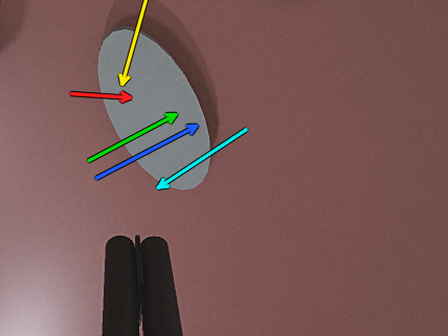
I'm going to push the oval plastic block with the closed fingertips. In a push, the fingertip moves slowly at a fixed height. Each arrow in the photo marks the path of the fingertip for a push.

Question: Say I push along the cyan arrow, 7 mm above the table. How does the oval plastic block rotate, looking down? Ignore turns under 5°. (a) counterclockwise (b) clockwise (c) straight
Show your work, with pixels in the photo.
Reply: The push goes from [246, 129] to [158, 187].
In the photo, it goes mostly left.
The center of mass is at [155, 111].
The push's line passes below the center of mass.
Pushing left, below the center of mass, turns it clockwise.
Answer: b
